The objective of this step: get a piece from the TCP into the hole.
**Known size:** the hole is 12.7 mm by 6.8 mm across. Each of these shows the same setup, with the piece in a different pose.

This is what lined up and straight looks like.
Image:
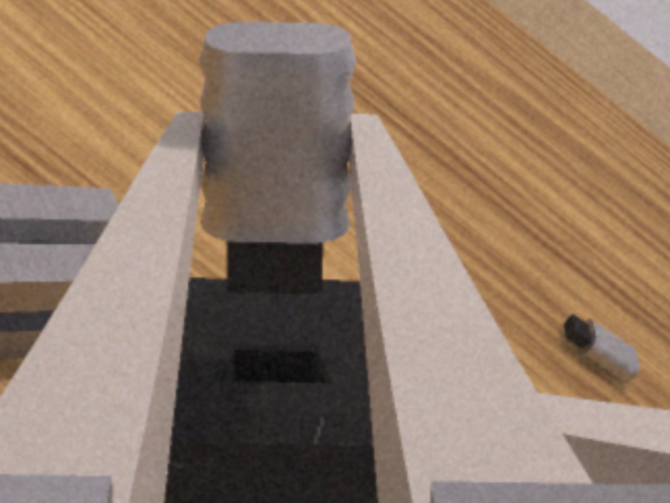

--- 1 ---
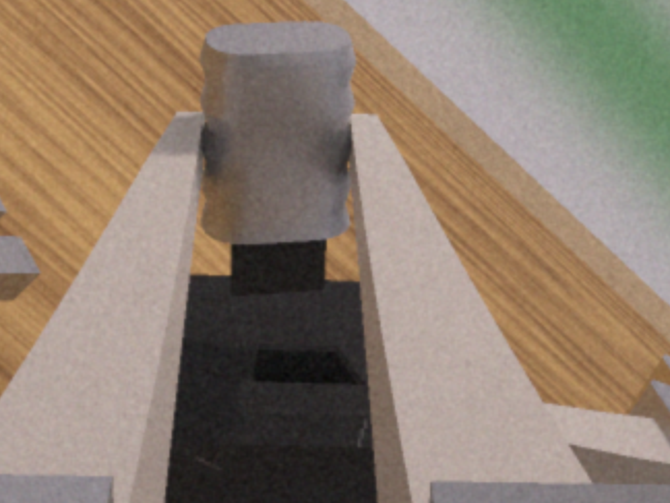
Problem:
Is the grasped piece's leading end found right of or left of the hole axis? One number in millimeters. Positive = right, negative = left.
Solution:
-5
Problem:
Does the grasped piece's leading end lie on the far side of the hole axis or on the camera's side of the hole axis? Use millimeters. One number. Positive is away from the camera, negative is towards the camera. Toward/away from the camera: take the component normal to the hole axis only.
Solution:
2
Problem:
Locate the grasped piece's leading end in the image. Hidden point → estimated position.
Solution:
(274, 281)
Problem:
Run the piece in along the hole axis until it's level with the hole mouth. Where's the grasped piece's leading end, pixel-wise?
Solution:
(264, 349)
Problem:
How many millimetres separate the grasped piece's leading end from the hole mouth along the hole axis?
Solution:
9 mm

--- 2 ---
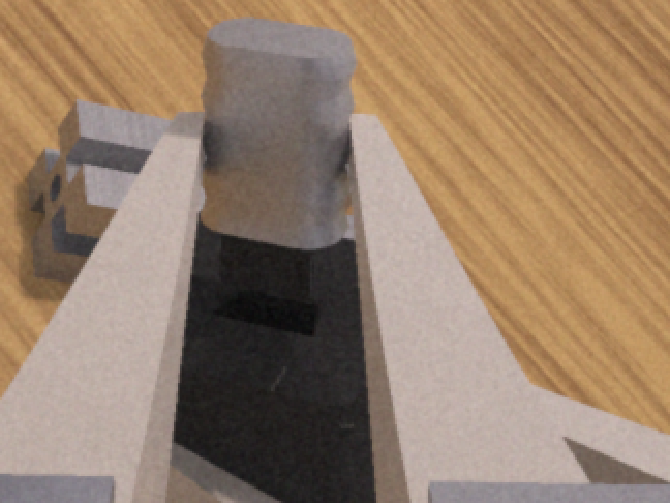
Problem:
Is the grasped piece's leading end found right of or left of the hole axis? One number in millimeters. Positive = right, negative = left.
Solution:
0
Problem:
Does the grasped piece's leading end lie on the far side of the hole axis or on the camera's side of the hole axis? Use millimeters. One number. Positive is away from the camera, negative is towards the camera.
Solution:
0
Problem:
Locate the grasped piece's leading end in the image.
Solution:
(272, 281)
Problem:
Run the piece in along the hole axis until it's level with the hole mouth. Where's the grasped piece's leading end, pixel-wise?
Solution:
(272, 305)
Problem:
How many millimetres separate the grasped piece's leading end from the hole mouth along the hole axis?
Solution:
3 mm

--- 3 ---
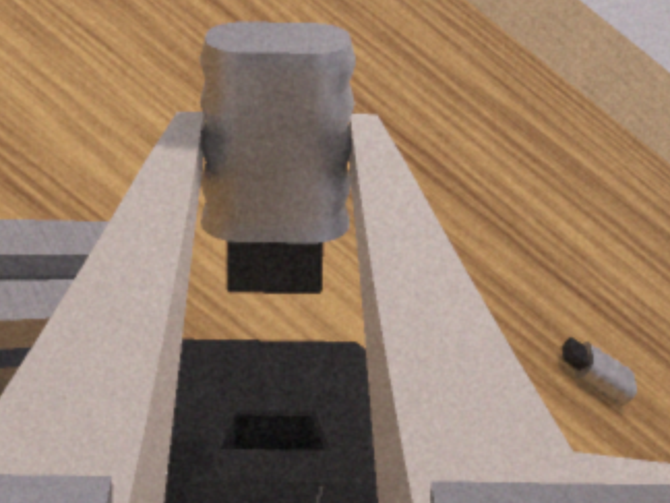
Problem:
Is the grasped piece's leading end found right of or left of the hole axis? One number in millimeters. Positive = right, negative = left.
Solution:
0
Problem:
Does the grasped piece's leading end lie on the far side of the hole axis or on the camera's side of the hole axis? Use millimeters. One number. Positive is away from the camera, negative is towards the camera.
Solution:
0
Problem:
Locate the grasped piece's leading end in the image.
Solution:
(274, 281)
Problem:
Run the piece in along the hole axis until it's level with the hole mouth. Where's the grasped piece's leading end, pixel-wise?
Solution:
(272, 429)
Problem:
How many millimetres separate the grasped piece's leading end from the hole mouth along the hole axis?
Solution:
21 mm

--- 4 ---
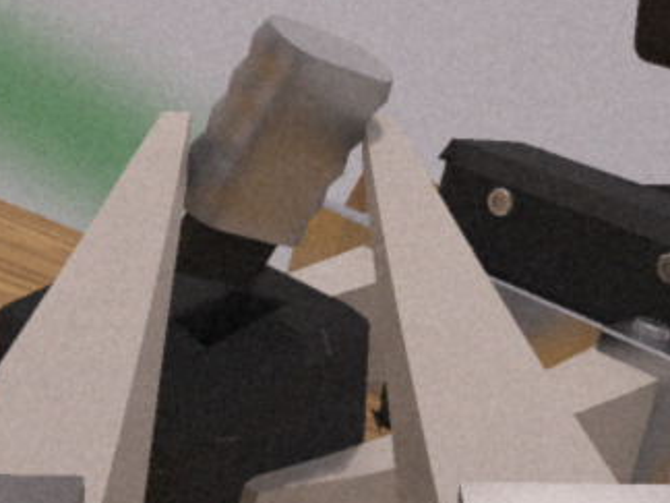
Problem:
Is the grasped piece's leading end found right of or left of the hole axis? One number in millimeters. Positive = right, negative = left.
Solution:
-2
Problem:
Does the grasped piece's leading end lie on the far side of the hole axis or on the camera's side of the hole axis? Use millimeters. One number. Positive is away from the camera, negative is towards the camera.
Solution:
1
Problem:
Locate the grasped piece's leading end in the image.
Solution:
(204, 267)
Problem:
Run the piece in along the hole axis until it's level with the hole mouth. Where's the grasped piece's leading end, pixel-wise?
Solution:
(204, 307)
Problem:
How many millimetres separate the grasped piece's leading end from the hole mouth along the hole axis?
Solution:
5 mm

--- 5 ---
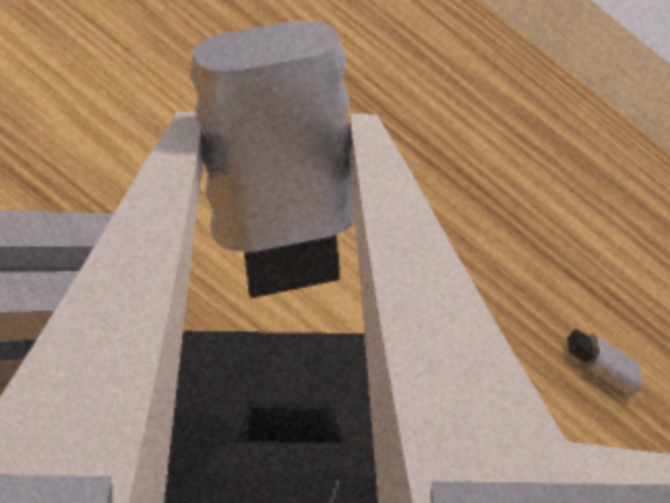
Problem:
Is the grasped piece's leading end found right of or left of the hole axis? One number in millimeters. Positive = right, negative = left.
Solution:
0
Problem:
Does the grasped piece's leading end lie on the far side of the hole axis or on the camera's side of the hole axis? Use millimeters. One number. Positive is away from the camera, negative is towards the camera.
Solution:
2
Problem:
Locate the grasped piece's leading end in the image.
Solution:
(290, 277)
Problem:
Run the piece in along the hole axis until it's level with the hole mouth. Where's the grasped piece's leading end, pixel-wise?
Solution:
(287, 409)
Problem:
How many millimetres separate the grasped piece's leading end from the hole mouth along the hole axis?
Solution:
19 mm

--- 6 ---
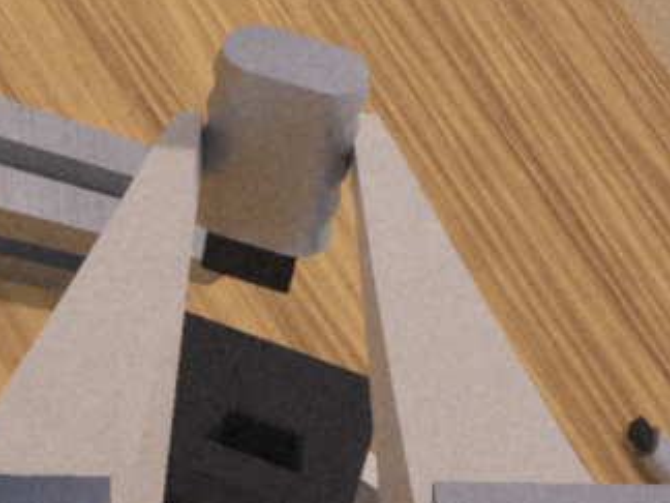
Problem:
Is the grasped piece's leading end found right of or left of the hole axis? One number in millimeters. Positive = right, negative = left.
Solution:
-7
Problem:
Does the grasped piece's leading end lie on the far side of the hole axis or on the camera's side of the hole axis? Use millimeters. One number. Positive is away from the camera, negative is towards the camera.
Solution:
1
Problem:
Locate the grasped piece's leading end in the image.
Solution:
(249, 267)
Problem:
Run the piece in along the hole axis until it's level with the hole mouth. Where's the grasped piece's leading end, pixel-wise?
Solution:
(209, 416)
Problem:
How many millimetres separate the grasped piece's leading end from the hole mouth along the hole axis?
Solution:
23 mm

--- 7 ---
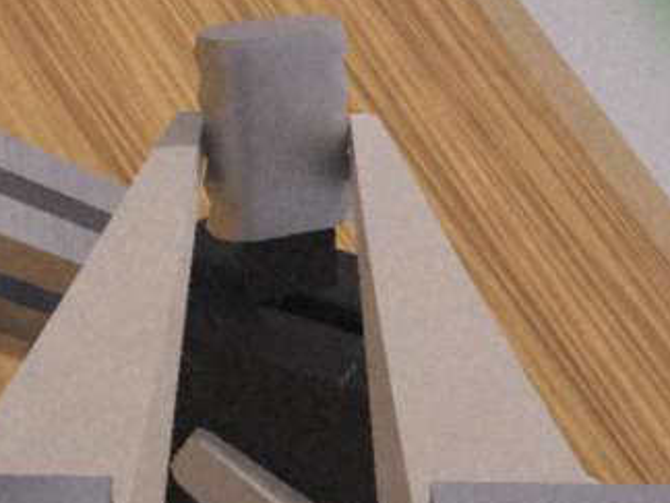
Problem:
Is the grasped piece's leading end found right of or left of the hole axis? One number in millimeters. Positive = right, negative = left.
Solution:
-5
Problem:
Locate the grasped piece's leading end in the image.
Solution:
(285, 286)
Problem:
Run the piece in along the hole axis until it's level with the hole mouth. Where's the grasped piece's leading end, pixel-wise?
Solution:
(281, 298)
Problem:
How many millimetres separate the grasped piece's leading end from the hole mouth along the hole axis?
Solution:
2 mm
